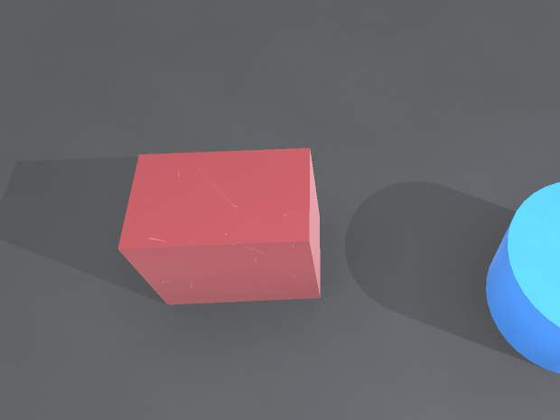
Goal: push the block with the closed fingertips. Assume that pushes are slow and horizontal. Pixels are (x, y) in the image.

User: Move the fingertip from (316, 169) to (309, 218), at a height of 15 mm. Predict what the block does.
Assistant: It slides, and turns clockwise by about 20° (seen from above).
